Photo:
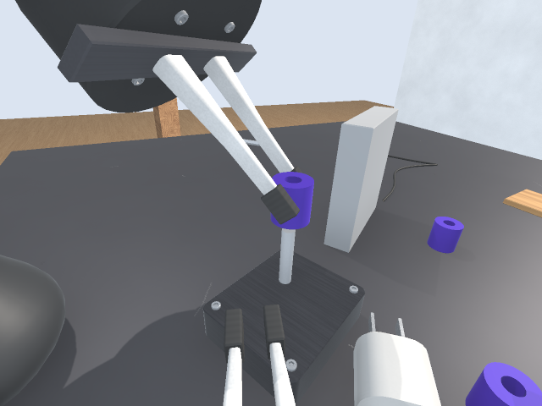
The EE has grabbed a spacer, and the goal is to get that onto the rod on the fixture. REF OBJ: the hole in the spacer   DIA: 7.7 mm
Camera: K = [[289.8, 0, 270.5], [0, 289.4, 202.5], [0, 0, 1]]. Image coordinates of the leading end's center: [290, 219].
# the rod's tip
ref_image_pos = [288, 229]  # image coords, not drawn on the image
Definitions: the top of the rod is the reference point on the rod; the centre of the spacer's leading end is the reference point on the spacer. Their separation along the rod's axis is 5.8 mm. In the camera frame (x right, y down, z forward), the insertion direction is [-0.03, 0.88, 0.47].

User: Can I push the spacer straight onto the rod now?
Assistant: Yes. It's lined up and straight, so slide it straight on.

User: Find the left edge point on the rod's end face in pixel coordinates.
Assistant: [281, 228]

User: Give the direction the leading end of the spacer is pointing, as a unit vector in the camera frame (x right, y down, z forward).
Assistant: [-0.03, 0.88, 0.47]

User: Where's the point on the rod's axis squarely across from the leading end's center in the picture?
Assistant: [289, 219]

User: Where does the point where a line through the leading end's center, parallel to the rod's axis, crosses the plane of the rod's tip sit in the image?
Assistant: [289, 229]
